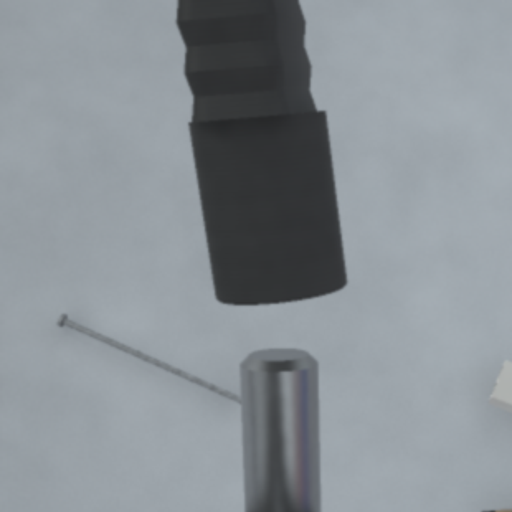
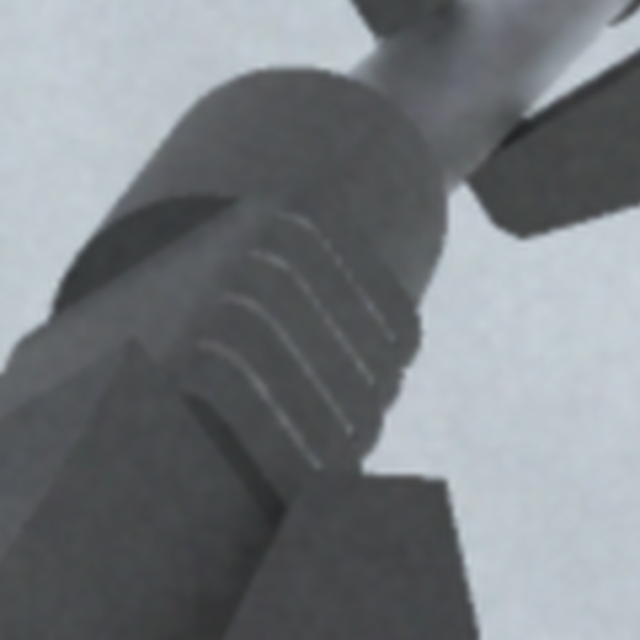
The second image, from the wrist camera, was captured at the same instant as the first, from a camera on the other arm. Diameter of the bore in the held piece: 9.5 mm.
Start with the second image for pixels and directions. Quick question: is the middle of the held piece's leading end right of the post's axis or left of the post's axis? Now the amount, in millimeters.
right, 1 mm

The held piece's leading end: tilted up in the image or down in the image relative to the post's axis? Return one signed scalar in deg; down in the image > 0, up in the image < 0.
-4

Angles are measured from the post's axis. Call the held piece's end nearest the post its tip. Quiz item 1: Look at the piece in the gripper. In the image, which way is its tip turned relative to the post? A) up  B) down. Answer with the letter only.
A

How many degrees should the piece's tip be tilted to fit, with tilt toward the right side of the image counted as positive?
5°

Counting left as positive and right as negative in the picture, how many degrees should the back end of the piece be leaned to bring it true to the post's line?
5°

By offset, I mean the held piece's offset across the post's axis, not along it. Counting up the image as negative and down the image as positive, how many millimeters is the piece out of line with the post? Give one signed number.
-2 mm

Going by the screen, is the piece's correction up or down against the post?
The correction is down on the screen.

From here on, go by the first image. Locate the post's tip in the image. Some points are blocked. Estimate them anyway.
(279, 354)

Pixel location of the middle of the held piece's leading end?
(282, 292)

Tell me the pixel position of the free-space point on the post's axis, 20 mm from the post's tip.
(274, 183)

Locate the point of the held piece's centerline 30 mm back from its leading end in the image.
(244, 21)

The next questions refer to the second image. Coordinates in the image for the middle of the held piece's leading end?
(301, 206)

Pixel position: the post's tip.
(332, 195)

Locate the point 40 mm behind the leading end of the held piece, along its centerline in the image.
(97, 547)

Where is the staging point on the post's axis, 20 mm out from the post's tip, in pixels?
(215, 306)

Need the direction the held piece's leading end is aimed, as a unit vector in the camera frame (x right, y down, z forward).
[0.04, -0.24, 0.97]

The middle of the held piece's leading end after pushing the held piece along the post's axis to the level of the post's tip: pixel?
(342, 168)

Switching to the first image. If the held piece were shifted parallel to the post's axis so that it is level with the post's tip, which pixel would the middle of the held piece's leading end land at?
(284, 356)
